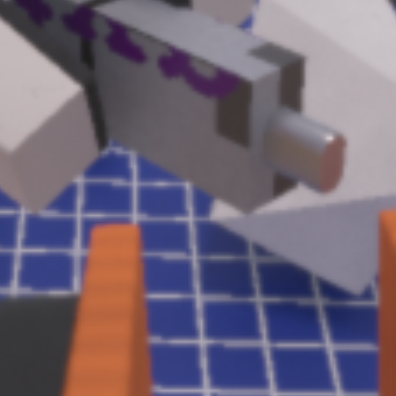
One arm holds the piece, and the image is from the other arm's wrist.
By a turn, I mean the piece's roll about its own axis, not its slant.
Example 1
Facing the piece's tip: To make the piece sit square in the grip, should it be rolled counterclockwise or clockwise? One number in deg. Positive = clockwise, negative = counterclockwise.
-25
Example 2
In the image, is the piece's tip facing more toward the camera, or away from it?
toward
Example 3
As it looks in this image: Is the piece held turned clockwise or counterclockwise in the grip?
clockwise
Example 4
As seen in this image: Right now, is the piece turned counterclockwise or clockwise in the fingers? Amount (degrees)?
25 deg clockwise
